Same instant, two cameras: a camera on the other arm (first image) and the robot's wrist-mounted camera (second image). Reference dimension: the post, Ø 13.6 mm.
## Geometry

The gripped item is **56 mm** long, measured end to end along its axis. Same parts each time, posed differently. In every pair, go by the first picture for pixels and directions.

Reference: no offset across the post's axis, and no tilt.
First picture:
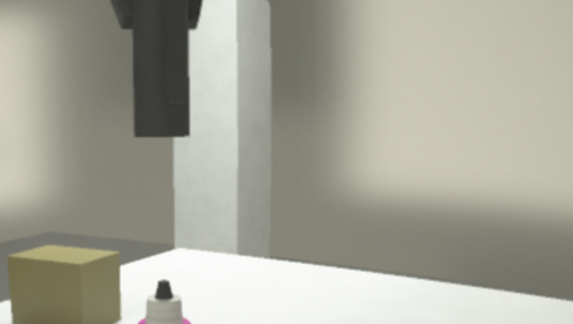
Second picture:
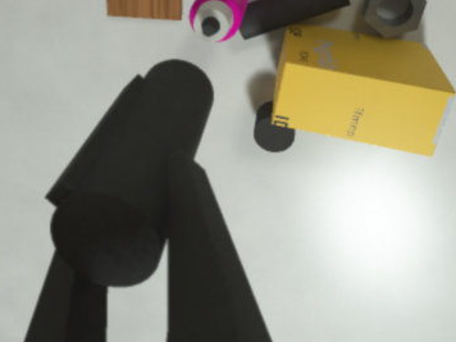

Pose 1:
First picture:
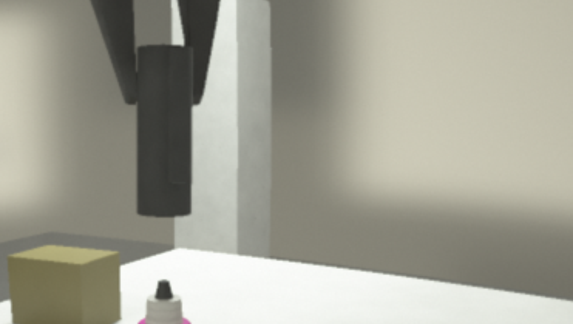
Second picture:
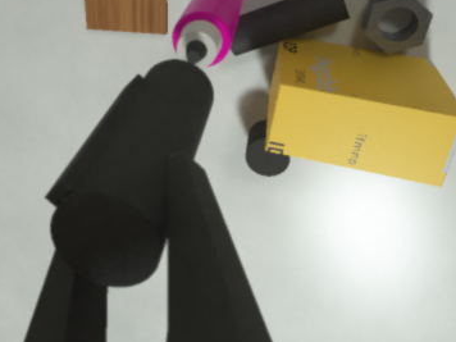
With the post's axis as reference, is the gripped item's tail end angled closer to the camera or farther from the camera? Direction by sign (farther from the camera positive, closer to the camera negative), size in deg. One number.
0
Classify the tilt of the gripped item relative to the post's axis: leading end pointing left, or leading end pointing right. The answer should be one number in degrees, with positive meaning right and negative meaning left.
-1

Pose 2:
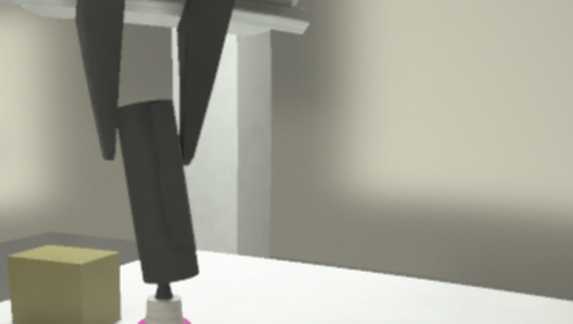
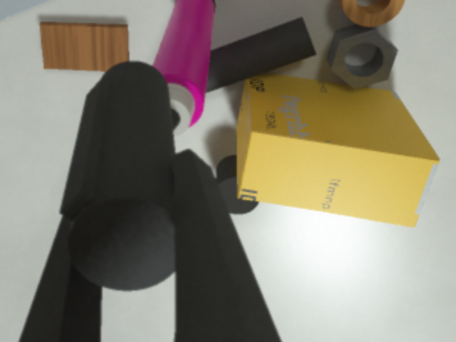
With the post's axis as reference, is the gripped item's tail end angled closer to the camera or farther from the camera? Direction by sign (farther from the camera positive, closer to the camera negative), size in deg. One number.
4
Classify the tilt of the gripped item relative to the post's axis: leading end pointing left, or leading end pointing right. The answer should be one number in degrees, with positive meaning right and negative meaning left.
8

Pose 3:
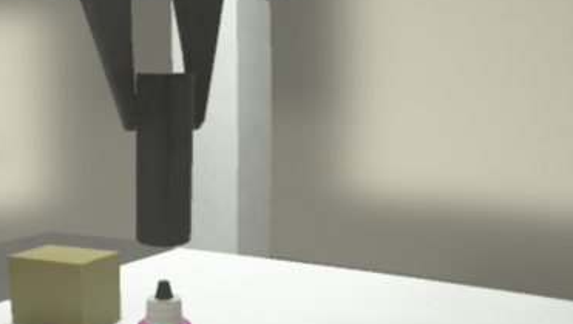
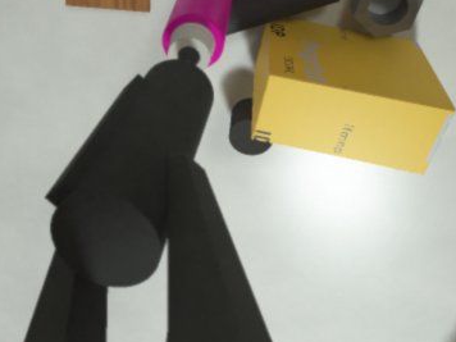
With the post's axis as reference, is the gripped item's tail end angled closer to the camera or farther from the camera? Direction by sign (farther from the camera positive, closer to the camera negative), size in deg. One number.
-7
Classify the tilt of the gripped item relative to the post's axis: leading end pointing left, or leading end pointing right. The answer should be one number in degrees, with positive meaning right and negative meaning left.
-1

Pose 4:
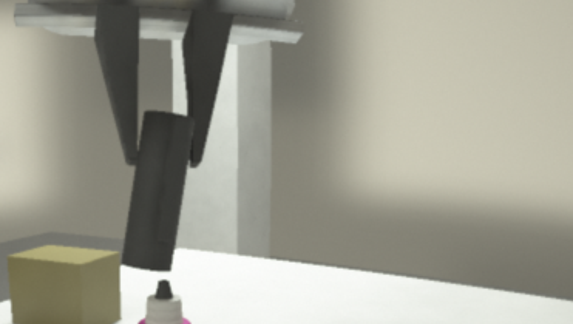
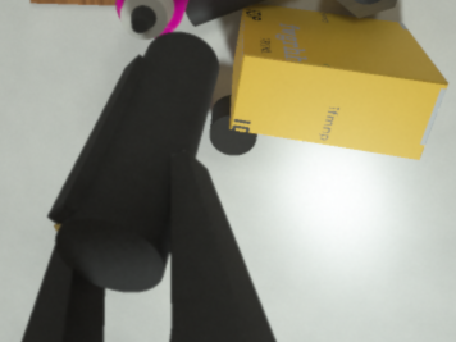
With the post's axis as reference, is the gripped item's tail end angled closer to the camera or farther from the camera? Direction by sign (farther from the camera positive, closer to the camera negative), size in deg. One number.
7
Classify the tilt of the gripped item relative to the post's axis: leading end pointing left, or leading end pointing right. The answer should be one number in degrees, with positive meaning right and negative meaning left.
-9
